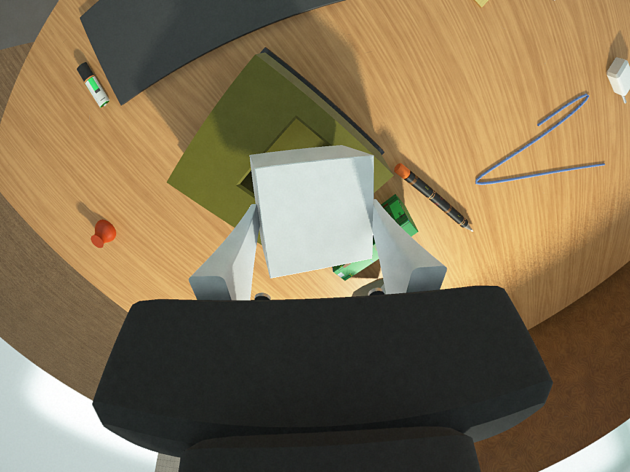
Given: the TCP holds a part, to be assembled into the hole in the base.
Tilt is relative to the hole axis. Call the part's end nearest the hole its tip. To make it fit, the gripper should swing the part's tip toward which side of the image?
Right

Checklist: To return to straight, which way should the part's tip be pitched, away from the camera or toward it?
The tip should be pitched 13.9° toward the camera.

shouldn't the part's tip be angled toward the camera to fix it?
yes

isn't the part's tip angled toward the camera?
no
